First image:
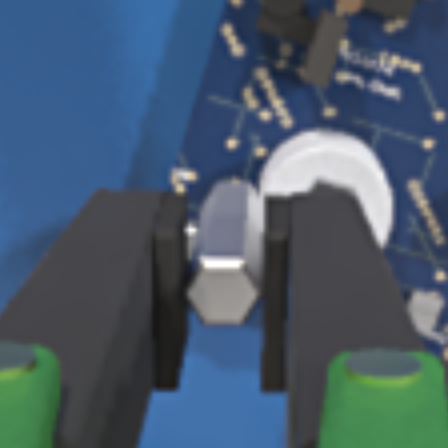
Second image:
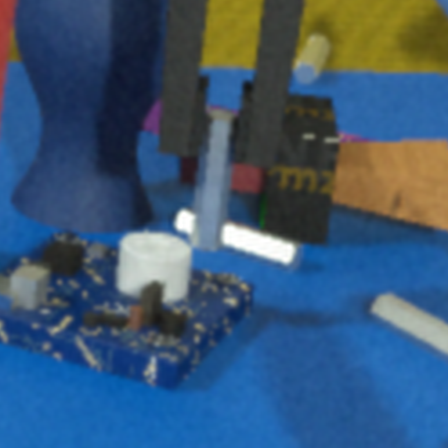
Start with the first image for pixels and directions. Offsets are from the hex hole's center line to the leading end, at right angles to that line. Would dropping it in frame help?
Yes
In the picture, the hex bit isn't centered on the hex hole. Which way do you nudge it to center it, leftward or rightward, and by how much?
Rightward, 11.3 mm
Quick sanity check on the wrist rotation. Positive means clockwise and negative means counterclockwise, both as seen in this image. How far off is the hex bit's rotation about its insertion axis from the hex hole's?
-17°
